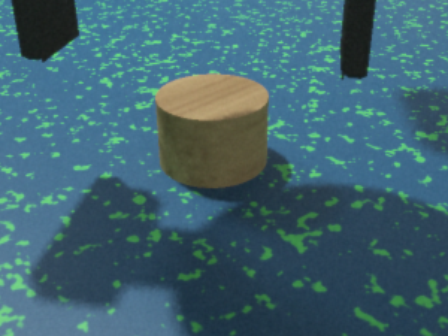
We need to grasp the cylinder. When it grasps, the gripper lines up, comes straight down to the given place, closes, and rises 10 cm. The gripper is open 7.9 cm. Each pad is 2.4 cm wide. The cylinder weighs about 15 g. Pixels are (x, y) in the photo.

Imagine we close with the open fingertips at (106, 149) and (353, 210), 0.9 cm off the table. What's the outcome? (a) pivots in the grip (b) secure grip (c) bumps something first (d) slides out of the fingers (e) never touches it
d
